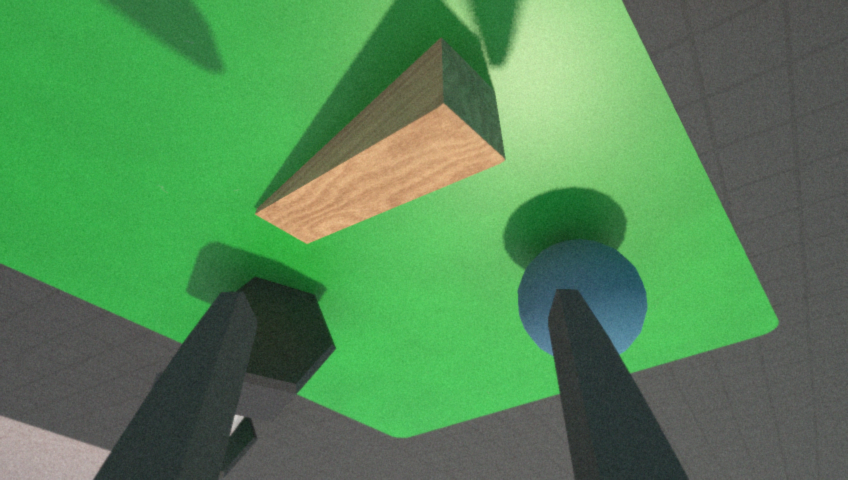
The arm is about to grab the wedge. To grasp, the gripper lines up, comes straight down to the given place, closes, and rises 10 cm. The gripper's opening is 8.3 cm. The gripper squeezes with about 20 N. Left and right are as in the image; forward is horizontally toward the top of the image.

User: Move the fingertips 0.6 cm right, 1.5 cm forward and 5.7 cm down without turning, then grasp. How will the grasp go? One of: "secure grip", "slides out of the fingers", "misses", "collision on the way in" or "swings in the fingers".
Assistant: secure grip

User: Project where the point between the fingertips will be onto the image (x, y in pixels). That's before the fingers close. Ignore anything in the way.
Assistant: (424, 133)

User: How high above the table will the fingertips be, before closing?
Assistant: 1.5 cm
